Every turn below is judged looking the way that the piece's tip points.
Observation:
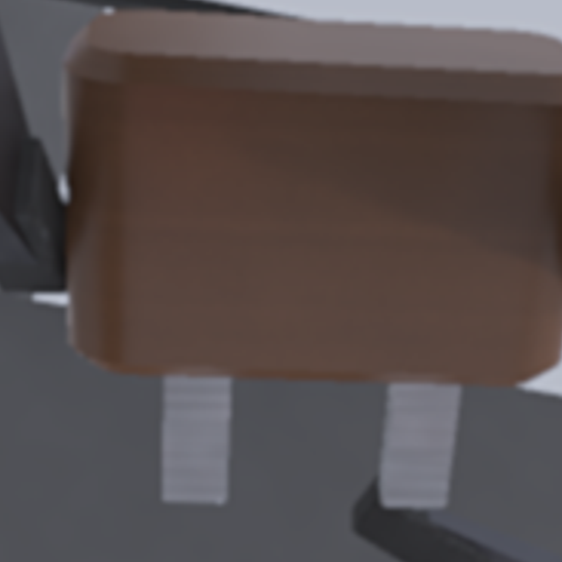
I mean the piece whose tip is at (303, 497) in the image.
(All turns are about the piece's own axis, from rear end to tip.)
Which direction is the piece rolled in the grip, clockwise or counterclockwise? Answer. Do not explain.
Counterclockwise
